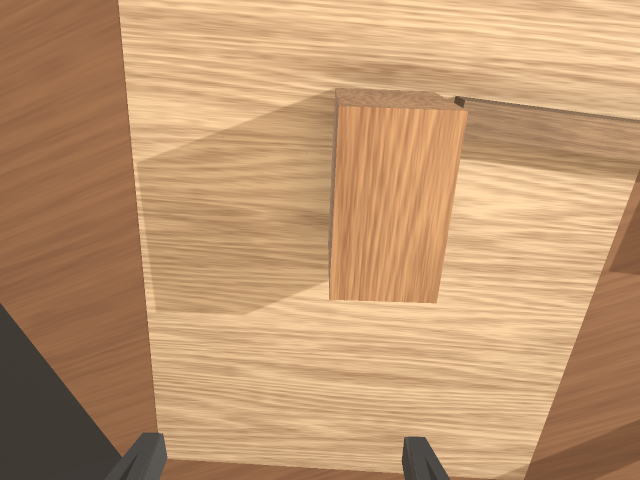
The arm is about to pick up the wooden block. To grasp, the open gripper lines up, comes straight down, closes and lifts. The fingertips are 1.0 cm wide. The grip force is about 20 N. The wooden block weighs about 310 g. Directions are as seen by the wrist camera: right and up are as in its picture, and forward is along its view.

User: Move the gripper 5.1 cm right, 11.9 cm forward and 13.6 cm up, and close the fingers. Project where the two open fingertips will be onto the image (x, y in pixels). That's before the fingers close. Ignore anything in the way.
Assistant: (331, 100) and (457, 101)

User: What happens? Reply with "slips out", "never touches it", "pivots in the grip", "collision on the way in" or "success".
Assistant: success

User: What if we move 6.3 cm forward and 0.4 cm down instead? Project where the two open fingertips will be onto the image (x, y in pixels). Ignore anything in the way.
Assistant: (214, 390) and (376, 392)

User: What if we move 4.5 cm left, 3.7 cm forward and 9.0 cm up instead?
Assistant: (77, 159) and (262, 161)

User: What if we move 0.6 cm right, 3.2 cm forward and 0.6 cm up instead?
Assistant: (212, 388) and (403, 391)

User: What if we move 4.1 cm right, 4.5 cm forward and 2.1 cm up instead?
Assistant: (309, 338) and (486, 341)

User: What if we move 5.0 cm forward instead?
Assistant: (206, 389) and (379, 392)

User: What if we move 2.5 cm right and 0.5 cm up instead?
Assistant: (252, 428) and (489, 432)

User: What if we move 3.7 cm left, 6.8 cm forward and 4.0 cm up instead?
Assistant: (132, 285) and (289, 287)
